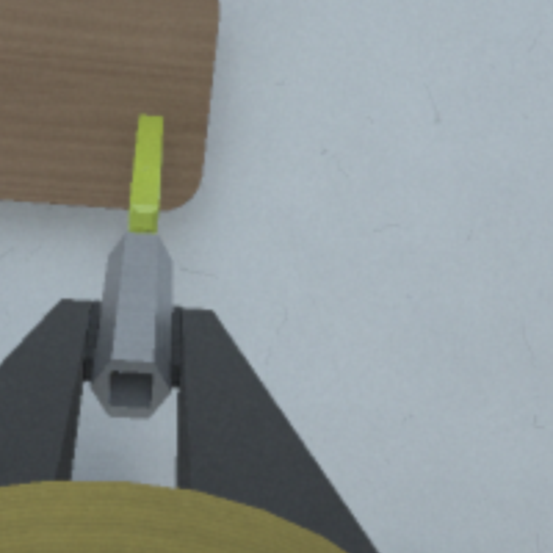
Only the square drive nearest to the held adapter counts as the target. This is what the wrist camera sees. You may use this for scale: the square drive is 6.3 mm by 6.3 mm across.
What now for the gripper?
It's lined up and straight, so slide it straight on.
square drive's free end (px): [143, 220]
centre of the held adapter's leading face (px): [140, 257]
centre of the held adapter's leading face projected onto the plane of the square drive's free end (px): [143, 220]
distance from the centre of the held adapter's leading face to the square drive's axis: 0.0 mm
